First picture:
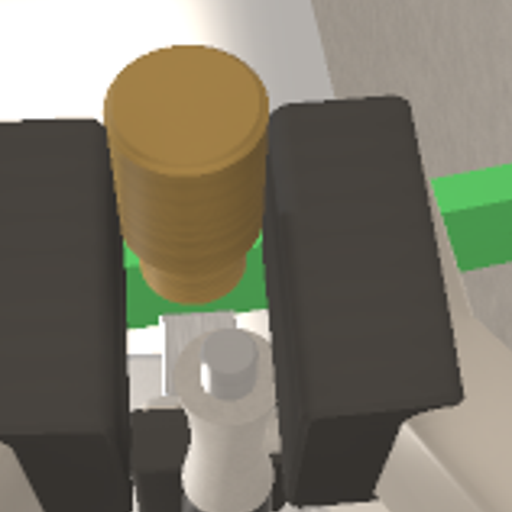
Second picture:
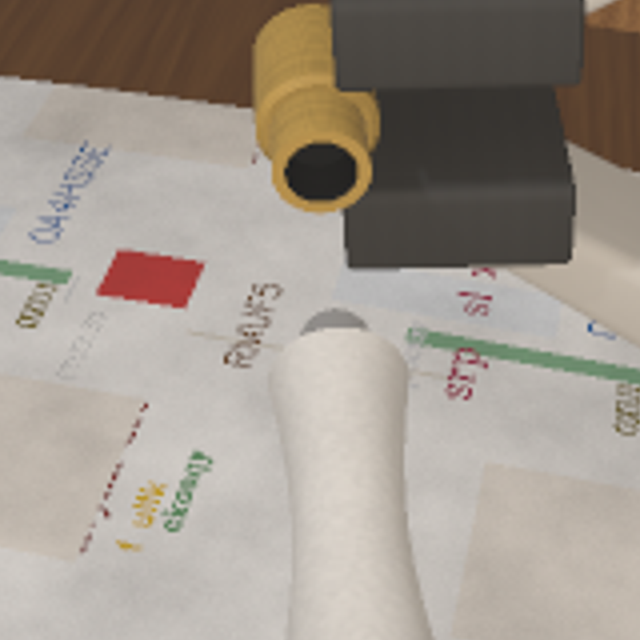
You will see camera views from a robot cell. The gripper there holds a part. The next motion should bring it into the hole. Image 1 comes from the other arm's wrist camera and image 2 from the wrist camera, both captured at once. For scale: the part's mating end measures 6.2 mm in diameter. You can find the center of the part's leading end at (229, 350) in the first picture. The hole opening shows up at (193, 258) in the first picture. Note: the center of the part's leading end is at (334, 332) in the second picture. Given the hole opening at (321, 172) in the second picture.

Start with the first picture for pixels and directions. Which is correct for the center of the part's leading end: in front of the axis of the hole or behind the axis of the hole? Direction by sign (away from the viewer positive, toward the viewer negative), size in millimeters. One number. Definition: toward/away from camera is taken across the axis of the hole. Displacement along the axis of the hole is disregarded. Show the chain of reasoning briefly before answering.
The first picture: tip at (229, 350), hole at (193, 258)
The second picture: tip at (334, 332), hole at (321, 172)
Let g be the gap along the axis, d the offset away from the first picture's camera, and s the offset to the right in the first picture
s ≈ 3.4 mm
In the first picture it looks 10.2 mm out along the axis: 0.5 g - 0.86 d + 0.03 s = 10.2
In the second picture it looks 14.2 mm out along the axis: 0.56 g + 0.03 d + 0.82 s = 14.2
Solving: g = 20.4 mm, d = 0.1 mm
Answer: 0.1

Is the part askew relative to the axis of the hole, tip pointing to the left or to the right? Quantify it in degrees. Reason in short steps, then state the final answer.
Tip at (229, 350)
50 mm back along its center line: (227, 499)
If it were straight, that would be at (227, 499)
The difference has a component of 0.0 px to the right
At about 7.16 px/mm, that's 0.0 / 7.16 = 0.0 mm
Its rear end leans asin(0.0 / 50) = 0° that way
Answer: 0°

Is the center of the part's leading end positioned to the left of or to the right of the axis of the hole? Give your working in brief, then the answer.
Tip at (229, 350), hole at (193, 258)
Gap along the axis ≈ 20.3 mm
Pushed straight in, it lands at (229, 256)
Its miss has a component of 36.7 px to the right
Scale that way ≈ 10.93 px/mm
Offset = 36.7 / 10.93 = 3.4 mm
Answer: Right
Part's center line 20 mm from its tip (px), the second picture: (347, 495)
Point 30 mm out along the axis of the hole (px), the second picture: (338, 377)
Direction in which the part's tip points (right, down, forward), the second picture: [-0.03, -0.72, 0.70]
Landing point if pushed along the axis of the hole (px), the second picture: (323, 200)

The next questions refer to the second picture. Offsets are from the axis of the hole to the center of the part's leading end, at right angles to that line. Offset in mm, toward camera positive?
-3.4 mm

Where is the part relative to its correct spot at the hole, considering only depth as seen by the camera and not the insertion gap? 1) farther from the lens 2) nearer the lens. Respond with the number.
1
